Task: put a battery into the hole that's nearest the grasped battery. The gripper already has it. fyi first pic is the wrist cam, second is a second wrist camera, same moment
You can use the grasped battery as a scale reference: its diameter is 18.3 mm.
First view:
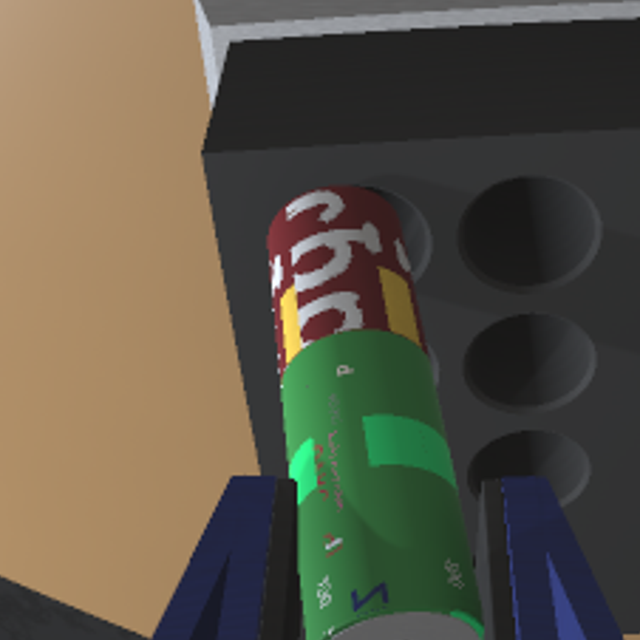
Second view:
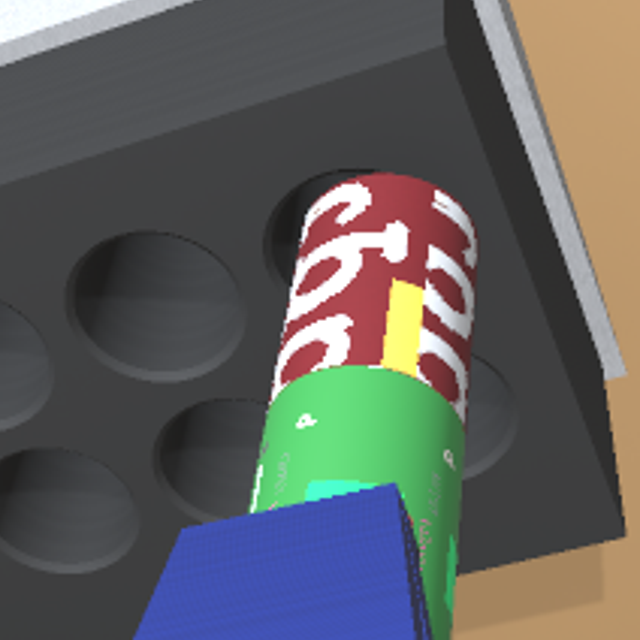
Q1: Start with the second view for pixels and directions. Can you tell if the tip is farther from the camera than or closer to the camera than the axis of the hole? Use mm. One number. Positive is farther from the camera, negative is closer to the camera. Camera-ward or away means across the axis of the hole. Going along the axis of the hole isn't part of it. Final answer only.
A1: -4.5

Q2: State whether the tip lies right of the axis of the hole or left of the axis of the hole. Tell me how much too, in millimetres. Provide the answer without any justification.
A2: Right, 3.4 mm

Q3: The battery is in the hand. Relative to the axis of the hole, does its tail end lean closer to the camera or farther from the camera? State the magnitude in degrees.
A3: Farther, 9.3°

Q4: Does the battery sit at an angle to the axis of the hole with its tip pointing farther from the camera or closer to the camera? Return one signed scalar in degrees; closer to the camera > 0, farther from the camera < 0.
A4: +9.3

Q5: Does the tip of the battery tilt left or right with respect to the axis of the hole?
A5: Right

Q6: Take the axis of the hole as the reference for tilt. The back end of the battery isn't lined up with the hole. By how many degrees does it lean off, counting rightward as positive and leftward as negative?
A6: -3.1°
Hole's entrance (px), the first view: (359, 245)
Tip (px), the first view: (334, 236)
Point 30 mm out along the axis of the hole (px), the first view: (353, 388)
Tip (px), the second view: (390, 239)
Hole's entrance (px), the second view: (357, 250)
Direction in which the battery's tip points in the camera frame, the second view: [0.12, -0.67, 0.73]
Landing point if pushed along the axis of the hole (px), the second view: (391, 217)
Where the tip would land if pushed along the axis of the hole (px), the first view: (335, 217)

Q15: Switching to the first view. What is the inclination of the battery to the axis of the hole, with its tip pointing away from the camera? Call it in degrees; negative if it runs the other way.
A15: -5.5
